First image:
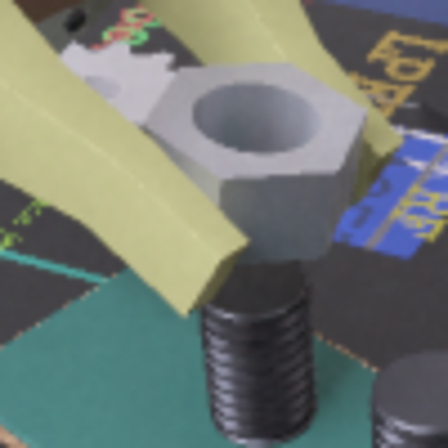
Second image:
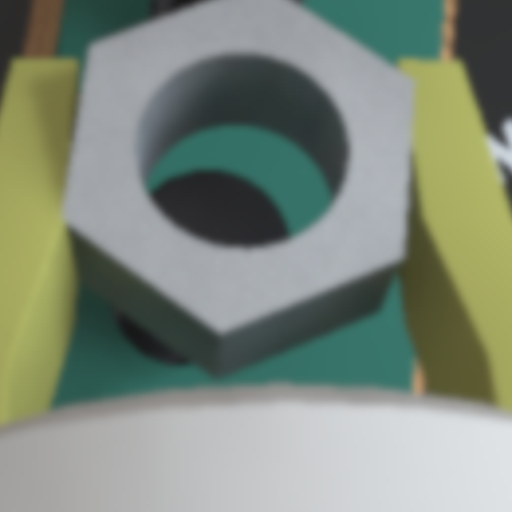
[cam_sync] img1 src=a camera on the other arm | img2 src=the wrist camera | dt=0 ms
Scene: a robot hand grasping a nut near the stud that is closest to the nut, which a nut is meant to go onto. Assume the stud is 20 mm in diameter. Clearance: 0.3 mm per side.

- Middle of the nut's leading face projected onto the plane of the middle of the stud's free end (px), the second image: (213, 248)
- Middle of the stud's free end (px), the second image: (212, 246)
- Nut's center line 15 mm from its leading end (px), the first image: (254, 128)
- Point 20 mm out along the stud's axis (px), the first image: (243, 186)
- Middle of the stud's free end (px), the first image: (252, 282)
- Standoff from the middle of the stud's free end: 16 mm
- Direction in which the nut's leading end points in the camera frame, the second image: [0.01, 0.36, 0.93]
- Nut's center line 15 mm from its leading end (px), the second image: (241, 156)
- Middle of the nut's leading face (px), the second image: (236, 213)
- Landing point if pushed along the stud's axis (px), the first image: (251, 282)
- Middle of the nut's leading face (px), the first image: (244, 205)
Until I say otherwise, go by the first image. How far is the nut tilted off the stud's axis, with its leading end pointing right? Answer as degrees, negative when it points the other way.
-10
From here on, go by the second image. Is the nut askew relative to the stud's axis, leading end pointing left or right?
Right
